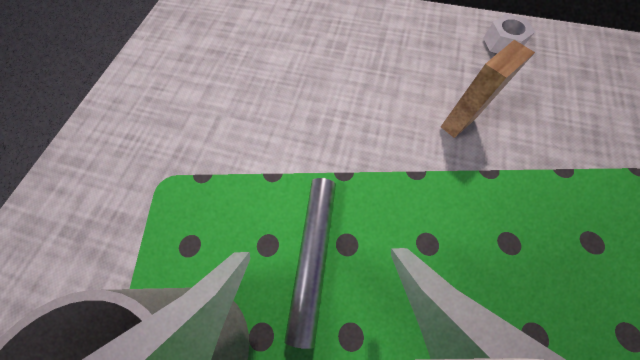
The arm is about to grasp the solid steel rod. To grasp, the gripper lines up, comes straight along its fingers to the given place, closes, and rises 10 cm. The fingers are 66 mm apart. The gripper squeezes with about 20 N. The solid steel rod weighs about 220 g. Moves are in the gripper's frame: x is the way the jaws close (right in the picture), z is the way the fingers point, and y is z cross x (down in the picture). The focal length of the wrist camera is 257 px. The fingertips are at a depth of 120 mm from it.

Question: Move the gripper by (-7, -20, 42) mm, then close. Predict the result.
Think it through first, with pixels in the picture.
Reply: Open fingertips: (254, 191) and (362, 188)
Their height above the table: 41 mm
Way in: clear.
Between the pads: nothing. They close 26 mm short of it.
Answer: The fingers miss it, and close on air.
